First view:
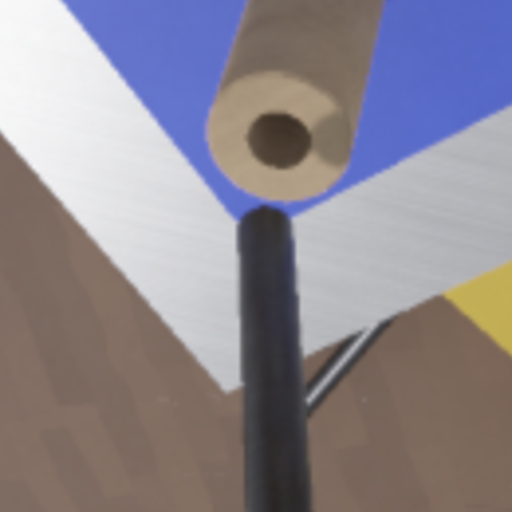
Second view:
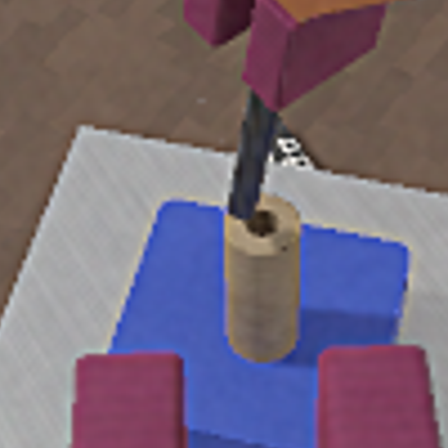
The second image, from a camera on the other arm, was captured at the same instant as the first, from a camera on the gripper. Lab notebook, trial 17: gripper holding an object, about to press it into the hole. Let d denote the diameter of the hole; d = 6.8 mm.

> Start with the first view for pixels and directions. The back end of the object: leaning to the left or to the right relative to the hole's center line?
Right

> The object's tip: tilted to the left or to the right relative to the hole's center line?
Left

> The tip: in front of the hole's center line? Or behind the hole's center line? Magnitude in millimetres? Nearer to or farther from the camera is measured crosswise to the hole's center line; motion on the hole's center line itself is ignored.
4.8 mm behind

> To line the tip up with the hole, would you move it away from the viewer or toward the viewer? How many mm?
4.8 mm toward
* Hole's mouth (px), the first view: (279, 140)
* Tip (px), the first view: (265, 229)
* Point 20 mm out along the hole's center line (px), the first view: (248, 253)
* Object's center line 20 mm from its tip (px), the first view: (271, 353)
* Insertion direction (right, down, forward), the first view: [0.15, -0.70, 0.70]
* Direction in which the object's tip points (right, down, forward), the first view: [-0.03, -0.71, 0.70]
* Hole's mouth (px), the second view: (262, 223)
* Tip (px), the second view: (242, 207)
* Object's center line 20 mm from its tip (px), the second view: (254, 150)
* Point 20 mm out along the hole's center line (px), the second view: (262, 156)
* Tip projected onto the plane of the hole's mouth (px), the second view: (242, 235)
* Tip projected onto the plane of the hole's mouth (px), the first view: (278, 181)

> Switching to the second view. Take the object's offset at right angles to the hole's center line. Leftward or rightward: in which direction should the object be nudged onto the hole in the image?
Rightward

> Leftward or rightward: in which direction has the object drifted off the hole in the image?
Leftward
